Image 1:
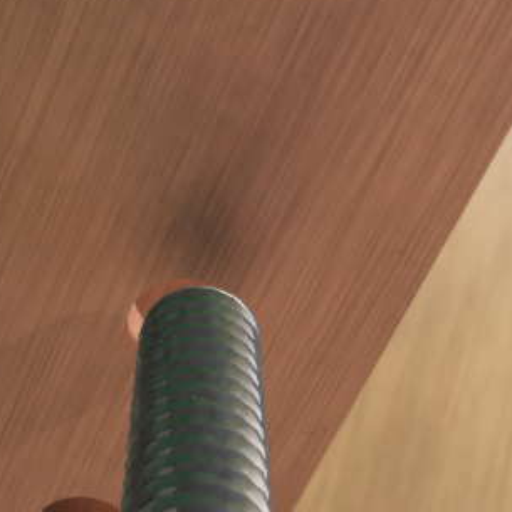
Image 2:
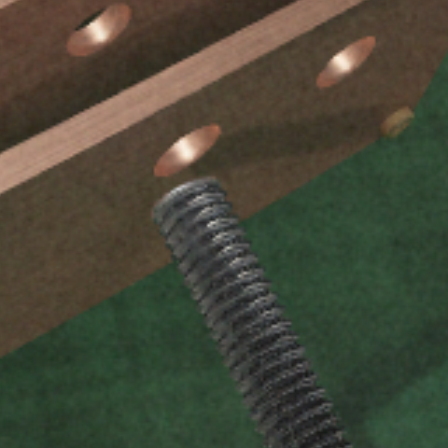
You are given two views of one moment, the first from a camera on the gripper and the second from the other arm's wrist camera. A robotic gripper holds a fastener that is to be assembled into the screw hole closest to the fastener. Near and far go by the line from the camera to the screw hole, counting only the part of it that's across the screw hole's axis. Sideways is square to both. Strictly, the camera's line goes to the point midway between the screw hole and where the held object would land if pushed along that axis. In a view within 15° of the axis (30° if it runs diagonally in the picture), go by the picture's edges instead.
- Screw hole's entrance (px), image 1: (187, 327)
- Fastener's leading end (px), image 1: (199, 335)
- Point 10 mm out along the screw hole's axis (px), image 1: (178, 415)
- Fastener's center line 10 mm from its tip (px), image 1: (198, 414)
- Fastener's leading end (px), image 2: (184, 196)
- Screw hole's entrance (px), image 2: (187, 151)
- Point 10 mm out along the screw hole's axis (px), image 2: (231, 211)
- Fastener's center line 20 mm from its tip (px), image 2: (254, 335)
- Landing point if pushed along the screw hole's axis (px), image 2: (162, 165)
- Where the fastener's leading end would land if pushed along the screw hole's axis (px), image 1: (203, 293)
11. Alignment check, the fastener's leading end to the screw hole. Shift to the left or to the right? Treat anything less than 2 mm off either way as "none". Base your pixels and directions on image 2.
Right
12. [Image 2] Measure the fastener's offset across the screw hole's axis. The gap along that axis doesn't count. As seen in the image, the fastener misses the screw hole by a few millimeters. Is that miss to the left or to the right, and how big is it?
To the left, 3.7 mm
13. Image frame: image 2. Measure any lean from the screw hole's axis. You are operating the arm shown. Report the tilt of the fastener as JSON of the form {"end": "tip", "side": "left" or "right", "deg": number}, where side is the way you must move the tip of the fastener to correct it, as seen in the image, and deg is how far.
{"end": "tip", "side": "left", "deg": 8}
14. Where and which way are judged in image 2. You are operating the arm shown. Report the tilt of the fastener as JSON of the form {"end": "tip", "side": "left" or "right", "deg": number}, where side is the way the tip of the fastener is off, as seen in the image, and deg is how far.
{"end": "tip", "side": "right", "deg": 8}
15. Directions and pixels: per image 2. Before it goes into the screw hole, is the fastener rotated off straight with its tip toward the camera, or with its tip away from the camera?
It's rotated with its tip away from the camera.
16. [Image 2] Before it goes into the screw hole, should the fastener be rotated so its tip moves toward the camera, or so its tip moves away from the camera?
It should be rotated so its tip moves toward the camera.
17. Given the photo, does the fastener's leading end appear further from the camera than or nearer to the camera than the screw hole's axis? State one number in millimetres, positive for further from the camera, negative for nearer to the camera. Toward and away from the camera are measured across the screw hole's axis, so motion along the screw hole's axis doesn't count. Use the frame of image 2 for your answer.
-1.4
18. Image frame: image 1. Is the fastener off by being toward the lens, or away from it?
Toward the lens, 3.8 mm.
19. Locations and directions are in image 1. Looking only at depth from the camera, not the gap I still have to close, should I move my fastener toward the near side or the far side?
Toward the far side.
